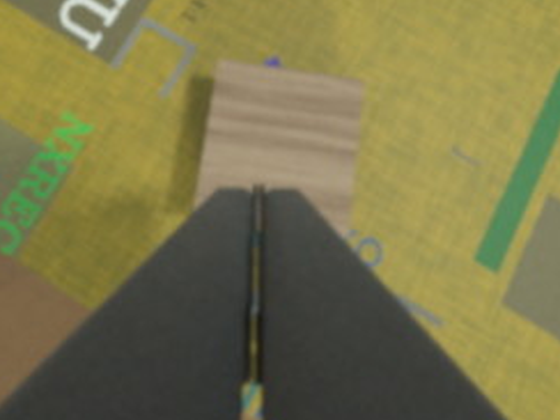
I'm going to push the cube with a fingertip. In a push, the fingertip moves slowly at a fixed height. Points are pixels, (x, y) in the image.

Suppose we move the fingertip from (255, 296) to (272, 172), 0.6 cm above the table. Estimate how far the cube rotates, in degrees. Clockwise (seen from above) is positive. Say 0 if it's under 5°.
0
